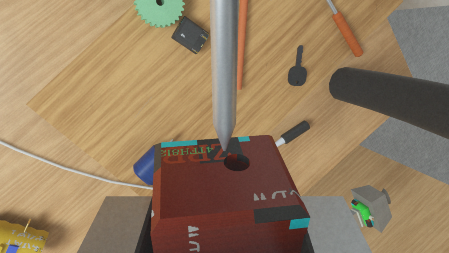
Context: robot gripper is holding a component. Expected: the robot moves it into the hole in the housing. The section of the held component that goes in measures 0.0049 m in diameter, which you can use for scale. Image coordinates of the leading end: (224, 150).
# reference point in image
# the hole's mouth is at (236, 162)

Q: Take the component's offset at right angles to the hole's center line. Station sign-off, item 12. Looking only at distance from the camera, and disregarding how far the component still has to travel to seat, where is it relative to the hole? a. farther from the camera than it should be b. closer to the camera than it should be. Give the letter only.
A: b

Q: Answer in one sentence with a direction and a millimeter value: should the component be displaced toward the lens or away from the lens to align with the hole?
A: It should be displaced 7 mm away from the lens.

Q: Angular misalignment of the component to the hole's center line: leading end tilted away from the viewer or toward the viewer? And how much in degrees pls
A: 1 degree away

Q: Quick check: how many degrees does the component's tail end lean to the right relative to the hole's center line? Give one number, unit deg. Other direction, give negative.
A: -1

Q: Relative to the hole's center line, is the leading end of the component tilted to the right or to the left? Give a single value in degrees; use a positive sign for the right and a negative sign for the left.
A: 1
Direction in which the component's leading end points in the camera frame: [0.00, 0.82, 0.57]
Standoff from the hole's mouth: 9 mm
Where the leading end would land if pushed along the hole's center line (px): (223, 181)
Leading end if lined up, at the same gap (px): (238, 132)
